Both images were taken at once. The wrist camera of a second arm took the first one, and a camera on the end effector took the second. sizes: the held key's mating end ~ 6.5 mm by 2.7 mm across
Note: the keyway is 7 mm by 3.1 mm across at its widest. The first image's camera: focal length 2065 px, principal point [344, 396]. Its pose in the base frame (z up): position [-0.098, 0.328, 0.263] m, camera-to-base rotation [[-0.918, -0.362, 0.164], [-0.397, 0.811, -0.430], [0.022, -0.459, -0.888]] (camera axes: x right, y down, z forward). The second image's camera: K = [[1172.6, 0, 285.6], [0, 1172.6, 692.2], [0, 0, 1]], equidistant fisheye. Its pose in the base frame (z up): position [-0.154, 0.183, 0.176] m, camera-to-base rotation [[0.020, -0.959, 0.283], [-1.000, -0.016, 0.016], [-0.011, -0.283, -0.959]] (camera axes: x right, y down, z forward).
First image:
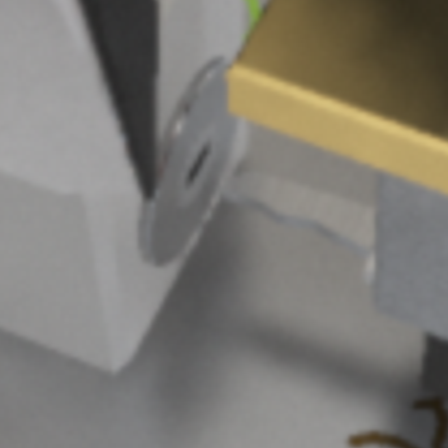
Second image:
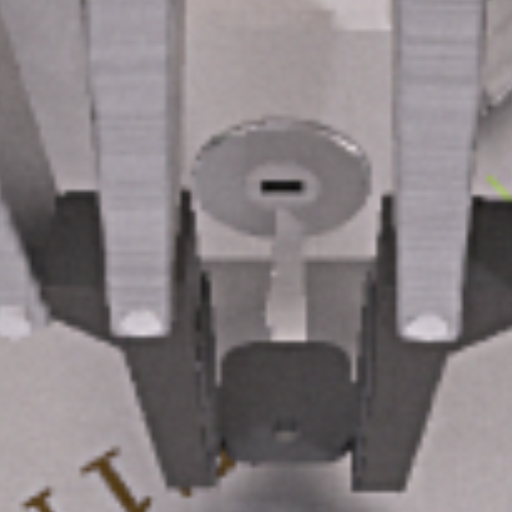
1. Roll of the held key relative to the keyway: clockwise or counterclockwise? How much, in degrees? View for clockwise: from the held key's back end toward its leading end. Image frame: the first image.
Hard to tell from this view: somewhere between 8.0° clockwise and 32.0° counterclockwise. I'd look again from closer, or from another side.
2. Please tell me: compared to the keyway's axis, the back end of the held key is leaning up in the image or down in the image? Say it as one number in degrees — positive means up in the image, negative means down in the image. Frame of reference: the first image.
3.0
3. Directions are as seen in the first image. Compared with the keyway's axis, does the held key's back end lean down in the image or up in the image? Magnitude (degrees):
3.0° up
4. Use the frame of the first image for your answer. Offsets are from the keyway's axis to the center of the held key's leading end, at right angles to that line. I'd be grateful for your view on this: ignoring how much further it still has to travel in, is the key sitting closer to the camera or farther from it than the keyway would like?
farther
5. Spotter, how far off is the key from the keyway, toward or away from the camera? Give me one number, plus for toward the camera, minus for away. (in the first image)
-3.0 mm
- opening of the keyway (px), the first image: [197, 165]
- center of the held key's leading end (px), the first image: [225, 187]
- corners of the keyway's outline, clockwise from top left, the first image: [207, 139], [208, 152], [187, 191], [186, 178]
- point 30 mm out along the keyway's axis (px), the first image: [397, 241]
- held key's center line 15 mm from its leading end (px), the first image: [325, 219]
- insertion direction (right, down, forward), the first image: [-0.92, -0.36, 0.16]
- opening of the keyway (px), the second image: [281, 186]
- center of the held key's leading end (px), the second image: [282, 216]
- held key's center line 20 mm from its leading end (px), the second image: [284, 309]
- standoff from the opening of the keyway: 4.1 mm
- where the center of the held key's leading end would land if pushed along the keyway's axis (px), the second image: [283, 198]
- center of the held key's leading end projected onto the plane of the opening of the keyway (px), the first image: [198, 177]
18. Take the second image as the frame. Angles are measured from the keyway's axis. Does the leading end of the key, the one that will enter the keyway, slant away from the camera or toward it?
away
